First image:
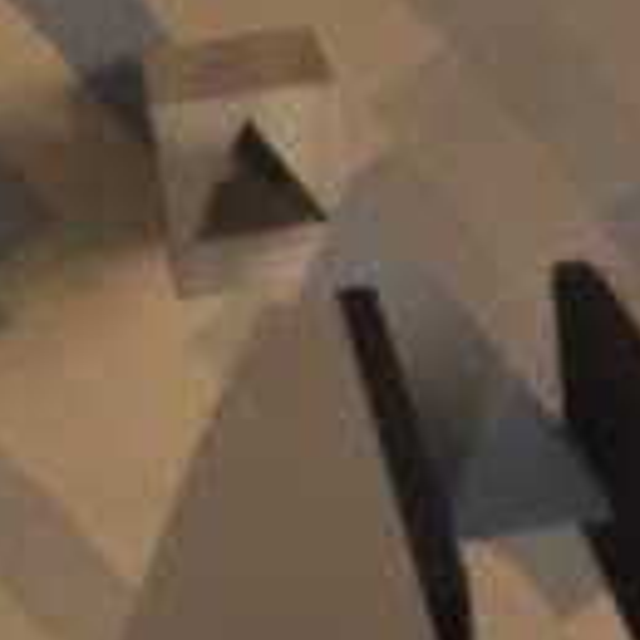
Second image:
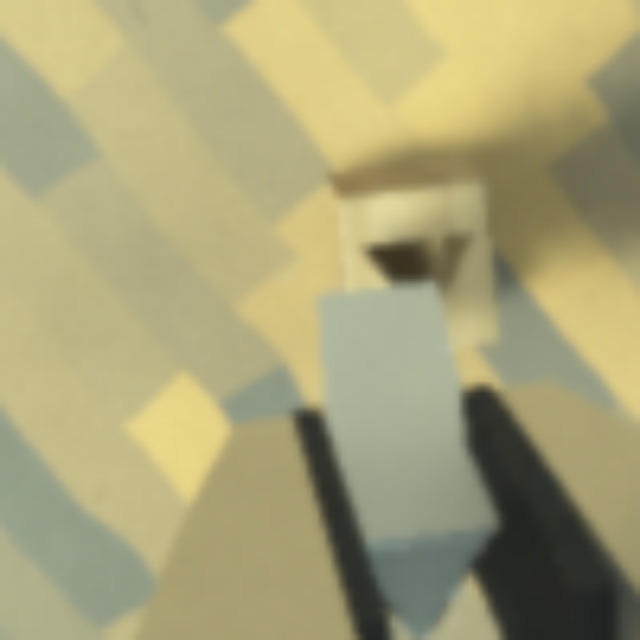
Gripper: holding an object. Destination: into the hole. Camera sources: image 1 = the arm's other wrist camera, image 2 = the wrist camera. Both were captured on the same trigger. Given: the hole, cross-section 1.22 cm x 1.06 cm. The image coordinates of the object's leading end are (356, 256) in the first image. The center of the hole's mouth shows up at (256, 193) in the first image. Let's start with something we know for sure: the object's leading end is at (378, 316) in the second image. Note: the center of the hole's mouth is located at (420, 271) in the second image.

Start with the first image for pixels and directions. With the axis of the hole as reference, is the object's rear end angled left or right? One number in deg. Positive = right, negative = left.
5
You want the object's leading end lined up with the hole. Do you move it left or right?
Left
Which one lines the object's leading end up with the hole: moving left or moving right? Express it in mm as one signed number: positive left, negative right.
5.8
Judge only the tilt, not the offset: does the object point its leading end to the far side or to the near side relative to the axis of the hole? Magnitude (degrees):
8° to the far side
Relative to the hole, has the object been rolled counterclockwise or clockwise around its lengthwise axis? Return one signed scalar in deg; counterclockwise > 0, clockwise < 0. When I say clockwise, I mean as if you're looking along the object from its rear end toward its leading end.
-1
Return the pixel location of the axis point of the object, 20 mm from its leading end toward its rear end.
(417, 337)
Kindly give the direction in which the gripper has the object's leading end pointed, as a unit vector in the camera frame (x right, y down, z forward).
[-0.13, -0.08, 0.99]
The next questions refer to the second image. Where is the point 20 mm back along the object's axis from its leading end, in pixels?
(393, 415)
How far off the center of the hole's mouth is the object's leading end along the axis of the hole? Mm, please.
14.8 mm
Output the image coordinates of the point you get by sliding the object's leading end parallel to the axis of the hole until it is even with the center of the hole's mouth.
(363, 279)
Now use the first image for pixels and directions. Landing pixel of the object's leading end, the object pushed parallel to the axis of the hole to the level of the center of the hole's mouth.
(326, 182)
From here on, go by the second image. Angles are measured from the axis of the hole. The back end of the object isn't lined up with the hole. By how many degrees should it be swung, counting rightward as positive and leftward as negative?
+2°
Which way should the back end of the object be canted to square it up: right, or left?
It should be canted right.
